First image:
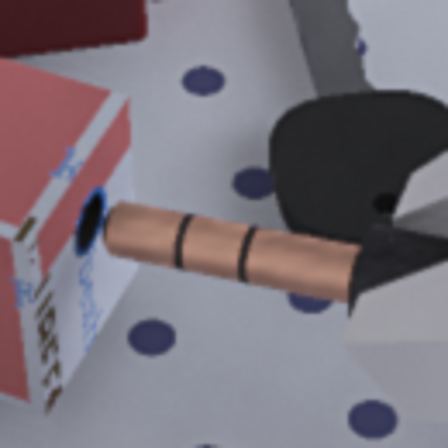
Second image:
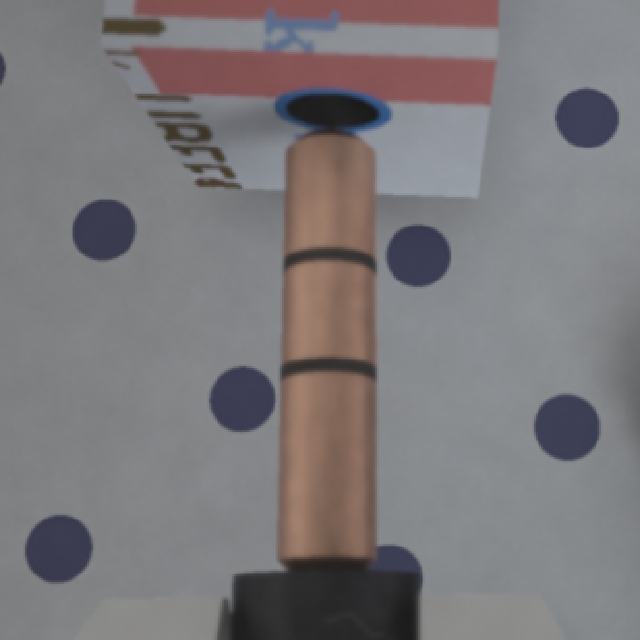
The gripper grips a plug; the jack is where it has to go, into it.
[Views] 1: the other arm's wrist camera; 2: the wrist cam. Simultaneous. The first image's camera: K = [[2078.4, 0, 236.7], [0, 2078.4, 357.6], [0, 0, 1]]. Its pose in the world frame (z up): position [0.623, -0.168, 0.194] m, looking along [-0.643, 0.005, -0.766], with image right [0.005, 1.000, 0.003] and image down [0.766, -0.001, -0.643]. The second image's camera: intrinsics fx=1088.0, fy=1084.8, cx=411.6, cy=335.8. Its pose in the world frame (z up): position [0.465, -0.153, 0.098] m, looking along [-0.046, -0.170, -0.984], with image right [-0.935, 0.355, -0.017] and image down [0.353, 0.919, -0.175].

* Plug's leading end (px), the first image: (109, 226)
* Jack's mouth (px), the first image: (90, 221)
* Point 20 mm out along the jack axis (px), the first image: (254, 273)
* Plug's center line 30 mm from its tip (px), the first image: (365, 277)
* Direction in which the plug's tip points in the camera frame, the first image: [-0.94, -0.20, 0.29]
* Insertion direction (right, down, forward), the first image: [-0.92, -0.30, 0.25]
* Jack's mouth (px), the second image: (333, 111)
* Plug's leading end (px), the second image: (331, 142)
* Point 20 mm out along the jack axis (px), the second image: (316, 389)
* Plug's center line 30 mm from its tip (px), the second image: (327, 575)
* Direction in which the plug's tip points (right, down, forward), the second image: [-0.01, -0.96, 0.27]
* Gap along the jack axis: 2.4 mm
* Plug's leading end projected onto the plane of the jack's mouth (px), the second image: (332, 110)
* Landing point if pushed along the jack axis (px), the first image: (90, 220)

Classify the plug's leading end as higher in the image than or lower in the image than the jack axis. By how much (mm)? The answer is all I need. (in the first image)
Higher, 0.1 mm

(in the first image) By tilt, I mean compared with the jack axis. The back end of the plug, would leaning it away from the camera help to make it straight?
Yes

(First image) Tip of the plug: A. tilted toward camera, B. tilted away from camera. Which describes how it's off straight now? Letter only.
B

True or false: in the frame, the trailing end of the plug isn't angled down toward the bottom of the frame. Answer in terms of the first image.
True
